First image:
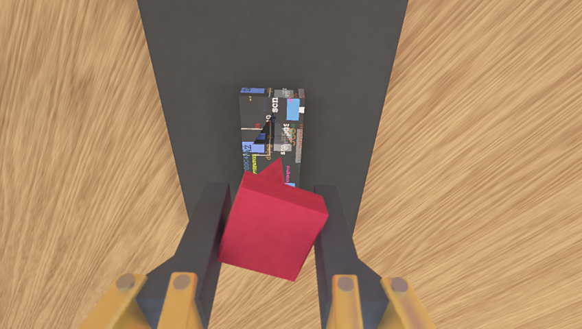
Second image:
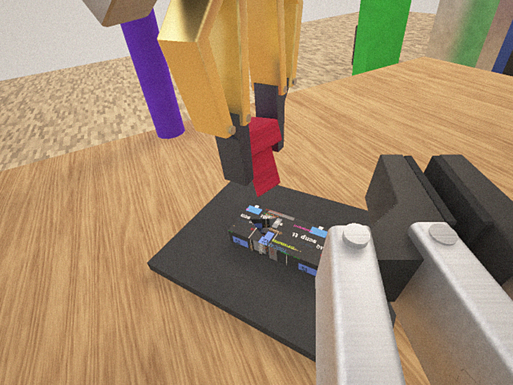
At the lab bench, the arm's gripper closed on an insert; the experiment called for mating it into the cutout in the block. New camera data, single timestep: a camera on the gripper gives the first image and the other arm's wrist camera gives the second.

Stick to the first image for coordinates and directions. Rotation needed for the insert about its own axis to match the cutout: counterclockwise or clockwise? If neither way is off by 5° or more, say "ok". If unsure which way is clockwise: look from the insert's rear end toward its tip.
counterclockwise
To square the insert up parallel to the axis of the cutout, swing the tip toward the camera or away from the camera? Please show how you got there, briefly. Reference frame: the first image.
Tip at (271, 178)
30 mm back along its center line: (270, 210)
If it were straight, that would be at (267, 223)
The difference has a component of 12.1 px toward the camera
At about 1.75 px/mm, that's 12.1 / 1.75 = 6.9 mm
Its rear end leans asin(6.9 / 30) = 13° that way, so its tip points away from the camera
Answer: toward
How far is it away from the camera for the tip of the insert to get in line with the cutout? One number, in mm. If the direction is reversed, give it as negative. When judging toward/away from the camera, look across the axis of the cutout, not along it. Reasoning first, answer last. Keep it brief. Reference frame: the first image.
The first image: tip at (271, 178), cutout at (272, 134)
The second image: tip at (264, 188), cutout at (263, 224)
Let g be the gap along the axis, d the offset away from the first image's camera, and s the offset to the right in the first image
s ≈ 1.1 mm
In the first image it looks 22.0 mm out along the axis: 0.49 g + 0.87 d - 0.01 s = 22.0
In the second image it looks 26.4 mm out along the axis: 0.7 g - 0.44 d + 0.56 s = 26.4
Solving: g = 38.9 mm, d = 3.4 mm
Answer: -3.4
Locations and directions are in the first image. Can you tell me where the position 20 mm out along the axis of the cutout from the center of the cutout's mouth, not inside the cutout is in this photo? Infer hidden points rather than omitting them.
(271, 152)
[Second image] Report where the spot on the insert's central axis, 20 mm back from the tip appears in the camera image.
(257, 165)
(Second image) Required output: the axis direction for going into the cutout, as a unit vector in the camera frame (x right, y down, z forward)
[0.09, 0.77, 0.63]
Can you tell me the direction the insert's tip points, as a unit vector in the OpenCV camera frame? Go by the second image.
[0.26, 0.84, 0.48]
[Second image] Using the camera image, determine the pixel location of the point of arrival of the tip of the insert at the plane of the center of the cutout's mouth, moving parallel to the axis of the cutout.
(267, 224)
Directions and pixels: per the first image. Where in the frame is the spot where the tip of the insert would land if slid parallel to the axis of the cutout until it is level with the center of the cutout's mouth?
(274, 139)
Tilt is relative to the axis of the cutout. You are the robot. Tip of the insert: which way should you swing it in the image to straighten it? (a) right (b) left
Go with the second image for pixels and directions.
b
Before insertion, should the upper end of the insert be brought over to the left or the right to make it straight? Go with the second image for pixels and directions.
right
